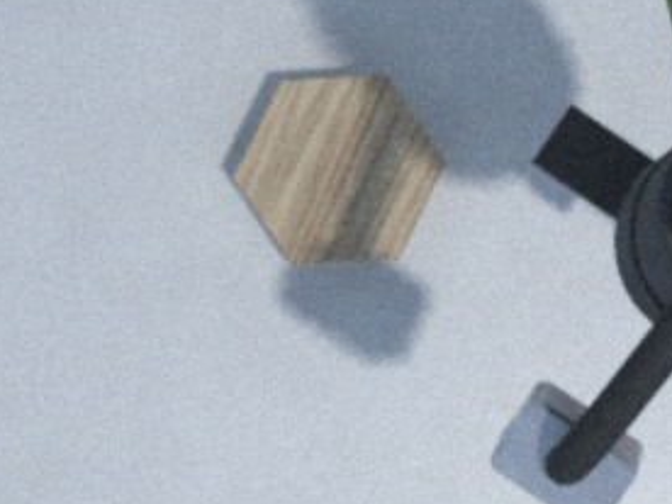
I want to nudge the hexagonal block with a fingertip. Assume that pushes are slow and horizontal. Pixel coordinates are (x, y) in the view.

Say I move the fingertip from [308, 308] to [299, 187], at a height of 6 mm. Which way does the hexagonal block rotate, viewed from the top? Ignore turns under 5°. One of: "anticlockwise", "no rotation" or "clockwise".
clockwise
